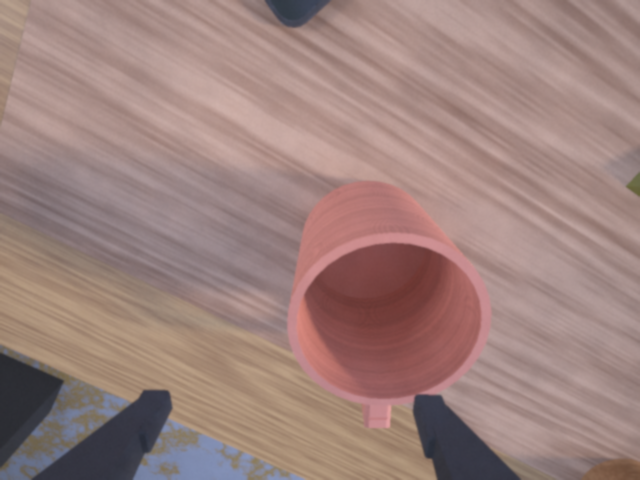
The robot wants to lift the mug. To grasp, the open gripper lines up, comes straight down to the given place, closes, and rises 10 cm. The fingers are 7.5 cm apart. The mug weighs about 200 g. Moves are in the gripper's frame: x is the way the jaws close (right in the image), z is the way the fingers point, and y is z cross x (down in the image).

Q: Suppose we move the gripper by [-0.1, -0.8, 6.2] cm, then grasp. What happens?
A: It's held firmly, and lifts cleanly.

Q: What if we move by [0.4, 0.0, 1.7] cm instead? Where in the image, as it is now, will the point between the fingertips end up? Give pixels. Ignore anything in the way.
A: [306, 365]

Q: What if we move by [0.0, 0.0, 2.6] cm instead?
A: [298, 348]
